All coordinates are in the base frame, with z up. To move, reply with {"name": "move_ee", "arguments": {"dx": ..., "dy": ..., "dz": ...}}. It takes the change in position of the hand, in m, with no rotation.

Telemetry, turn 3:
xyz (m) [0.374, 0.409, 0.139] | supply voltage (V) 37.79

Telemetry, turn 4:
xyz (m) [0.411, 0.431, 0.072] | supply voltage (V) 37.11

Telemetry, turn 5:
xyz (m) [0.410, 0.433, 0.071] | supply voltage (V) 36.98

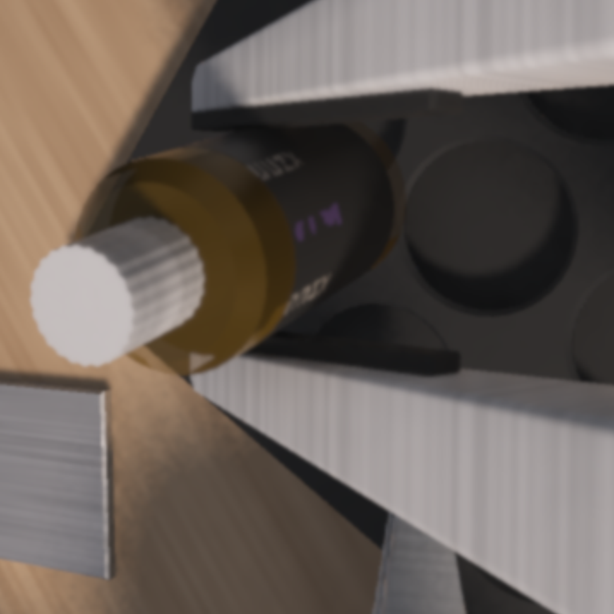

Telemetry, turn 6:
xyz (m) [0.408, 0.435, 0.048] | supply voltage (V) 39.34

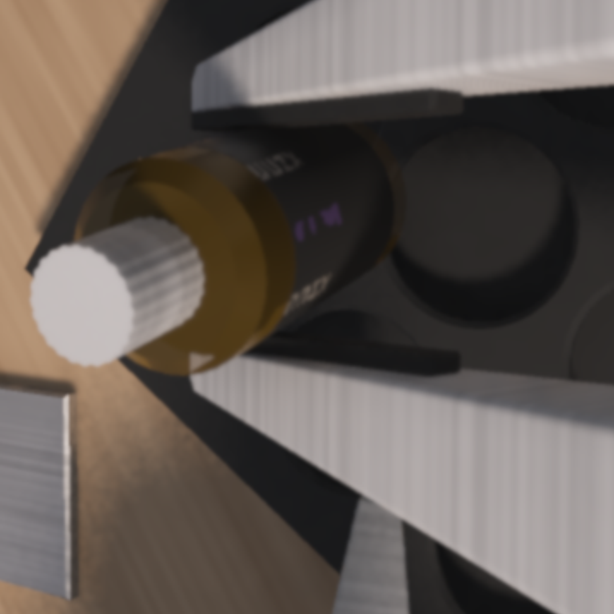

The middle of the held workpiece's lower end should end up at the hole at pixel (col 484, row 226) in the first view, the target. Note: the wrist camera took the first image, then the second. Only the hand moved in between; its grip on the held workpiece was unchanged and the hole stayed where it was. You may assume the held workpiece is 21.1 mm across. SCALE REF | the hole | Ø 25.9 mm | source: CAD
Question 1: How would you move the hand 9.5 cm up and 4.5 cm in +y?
{"name": "move_ee", "arguments": {"dx": 0.000, "dy": 0.045, "dz": 0.095}}
